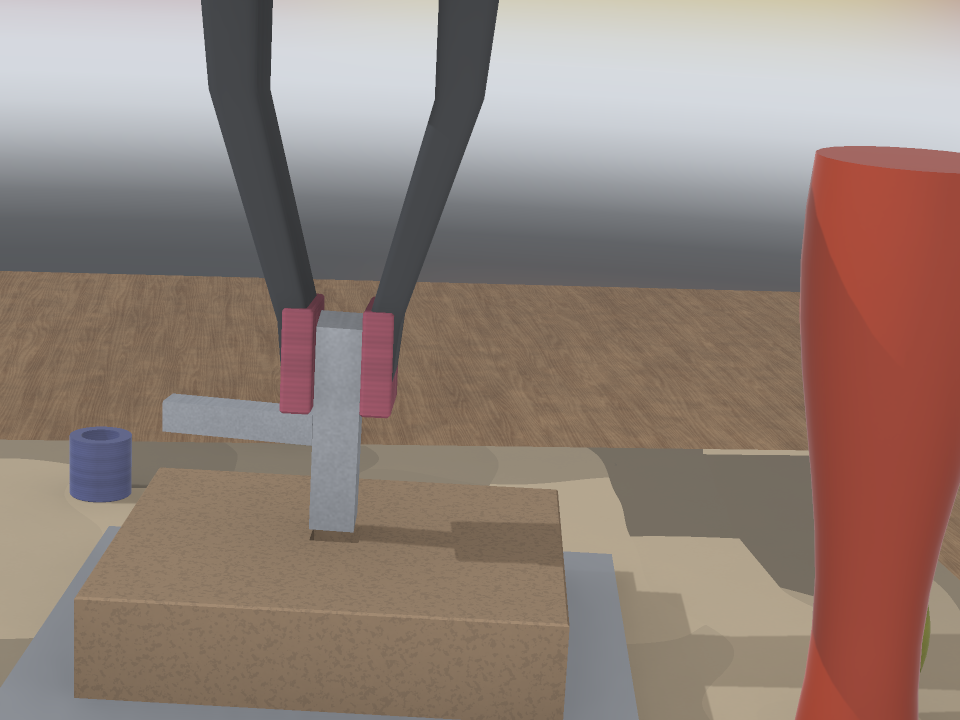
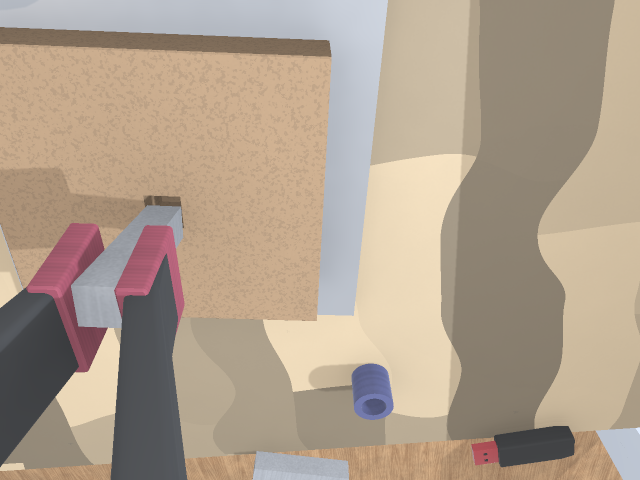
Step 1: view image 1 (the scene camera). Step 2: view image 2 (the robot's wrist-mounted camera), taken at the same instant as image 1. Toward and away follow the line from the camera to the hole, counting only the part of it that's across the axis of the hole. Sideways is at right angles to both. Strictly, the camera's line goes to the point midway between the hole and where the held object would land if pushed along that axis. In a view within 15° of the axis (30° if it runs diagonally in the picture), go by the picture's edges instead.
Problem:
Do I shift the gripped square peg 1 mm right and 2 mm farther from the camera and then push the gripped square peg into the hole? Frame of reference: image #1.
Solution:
No. That move goes the wrong way. Swing the gripped square peg's back end 9 deg farther from the camera, pivoting on its tip. Move the gripped square peg 1 mm right and 2 mm closer to the camera. Then slide it straight in.
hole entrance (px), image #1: (336, 533)
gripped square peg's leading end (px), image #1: (333, 520)
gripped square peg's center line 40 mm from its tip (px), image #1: (340, 356)
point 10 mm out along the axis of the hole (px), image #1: (337, 491)
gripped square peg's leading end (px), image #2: (165, 221)
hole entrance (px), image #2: (163, 212)
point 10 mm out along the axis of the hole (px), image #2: (154, 229)
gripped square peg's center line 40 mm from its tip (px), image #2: (114, 287)
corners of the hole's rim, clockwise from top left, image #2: (143, 195), (180, 196), (184, 228), (148, 227)
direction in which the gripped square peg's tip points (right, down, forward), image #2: [0.01, -0.40, 0.92]
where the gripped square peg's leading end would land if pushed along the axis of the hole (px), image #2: (167, 217)
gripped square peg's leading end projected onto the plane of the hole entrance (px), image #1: (333, 530)
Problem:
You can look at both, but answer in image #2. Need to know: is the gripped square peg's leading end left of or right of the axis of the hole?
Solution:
right
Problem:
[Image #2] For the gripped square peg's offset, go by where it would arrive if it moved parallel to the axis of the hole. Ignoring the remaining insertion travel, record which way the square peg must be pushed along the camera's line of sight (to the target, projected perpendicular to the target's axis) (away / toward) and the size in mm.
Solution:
Toward, 1 mm
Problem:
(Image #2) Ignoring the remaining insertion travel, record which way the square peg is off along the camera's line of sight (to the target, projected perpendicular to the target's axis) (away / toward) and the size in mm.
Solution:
Away, 1 mm
